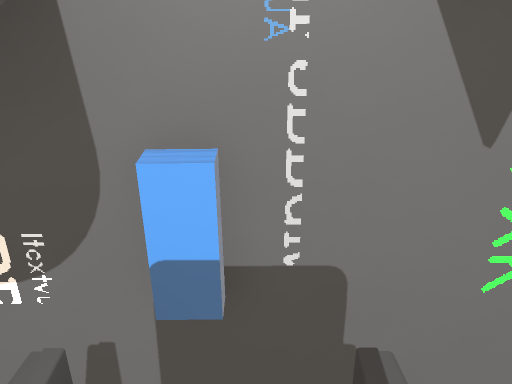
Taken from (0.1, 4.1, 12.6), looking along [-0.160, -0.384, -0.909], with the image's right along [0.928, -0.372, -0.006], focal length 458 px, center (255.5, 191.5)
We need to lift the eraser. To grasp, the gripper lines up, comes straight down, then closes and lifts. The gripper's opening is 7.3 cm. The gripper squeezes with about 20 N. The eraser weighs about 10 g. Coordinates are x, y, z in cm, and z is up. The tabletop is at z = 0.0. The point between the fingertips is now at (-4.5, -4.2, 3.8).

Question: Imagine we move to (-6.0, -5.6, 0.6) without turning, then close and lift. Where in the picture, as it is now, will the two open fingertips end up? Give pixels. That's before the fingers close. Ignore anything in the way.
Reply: (91, 346) and (305, 345)

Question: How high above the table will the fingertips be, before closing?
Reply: 0.6 cm

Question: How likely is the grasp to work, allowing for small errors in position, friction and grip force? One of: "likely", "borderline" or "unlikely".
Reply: unlikely

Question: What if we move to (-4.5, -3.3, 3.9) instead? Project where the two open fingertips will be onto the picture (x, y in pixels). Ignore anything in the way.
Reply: (50, 358) and (341, 358)

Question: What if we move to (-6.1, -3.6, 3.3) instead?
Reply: (17, 367) and (286, 367)
